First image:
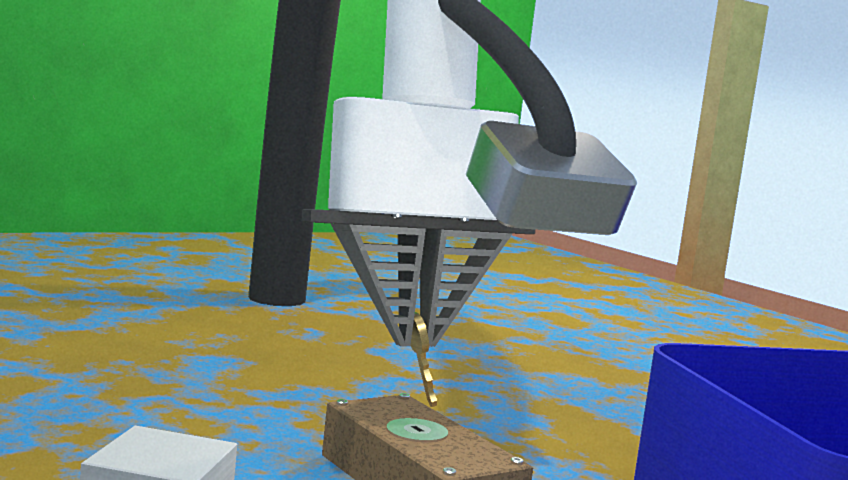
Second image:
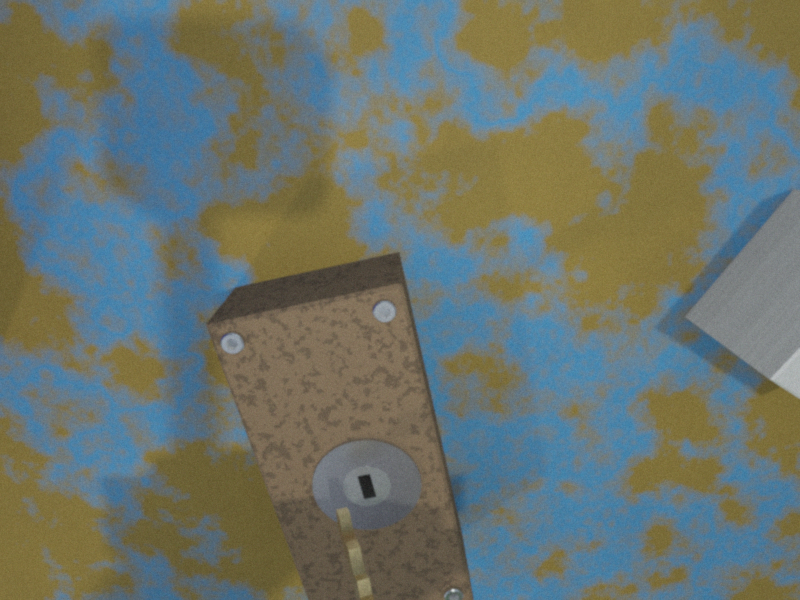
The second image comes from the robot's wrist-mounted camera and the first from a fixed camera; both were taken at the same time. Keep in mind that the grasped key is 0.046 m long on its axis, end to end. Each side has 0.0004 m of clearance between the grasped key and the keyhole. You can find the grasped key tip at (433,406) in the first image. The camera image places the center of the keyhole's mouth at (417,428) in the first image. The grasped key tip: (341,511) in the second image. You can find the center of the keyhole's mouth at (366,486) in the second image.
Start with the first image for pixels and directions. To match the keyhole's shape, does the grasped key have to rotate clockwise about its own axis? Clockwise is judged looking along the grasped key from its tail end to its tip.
No

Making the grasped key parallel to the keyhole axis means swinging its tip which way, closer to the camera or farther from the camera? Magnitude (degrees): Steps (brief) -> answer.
If it were straight, the grasped key would be seen about 72° from end-on
It's seen about 75° from end-on
Its tail end leans 75 - 72 = 3° farther from the camera, so its tip points closer to the camera
Final answer: 3 degrees farther

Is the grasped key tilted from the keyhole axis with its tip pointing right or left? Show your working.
Tip at (433,406)
30 mm back along its center line: (419,345)
If it were straight, that would be at (441,345)
The difference has a component of 21.2 px left
At about 2.11 px/mm, that's 21.2 / 2.11 = 10.0 mm
Its tail end leans asin(10.0 / 30) = 19° that way, so its tip points right
Final answer: Right
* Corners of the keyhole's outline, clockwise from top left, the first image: (410,426), (415,425), (425,431), (419,432)
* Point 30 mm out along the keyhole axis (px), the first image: (424,368)
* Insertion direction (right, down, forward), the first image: [-0.11, 0.98, 0.16]
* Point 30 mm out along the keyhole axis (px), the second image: (362,577)
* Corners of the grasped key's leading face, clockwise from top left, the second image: (336,509), (346,507), (346,512), (336,515)
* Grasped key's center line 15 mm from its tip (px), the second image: (356,564)
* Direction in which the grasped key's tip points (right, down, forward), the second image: [-0.31, -0.49, 0.81]
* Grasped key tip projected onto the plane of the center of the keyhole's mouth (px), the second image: (344,479)
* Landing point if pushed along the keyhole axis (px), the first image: (430,430)

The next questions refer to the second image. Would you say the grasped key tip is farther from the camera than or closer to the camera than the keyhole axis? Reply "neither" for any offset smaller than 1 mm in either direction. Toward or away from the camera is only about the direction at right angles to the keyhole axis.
Closer

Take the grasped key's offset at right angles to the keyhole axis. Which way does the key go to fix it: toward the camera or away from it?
Away from the camera, 2.0 mm.
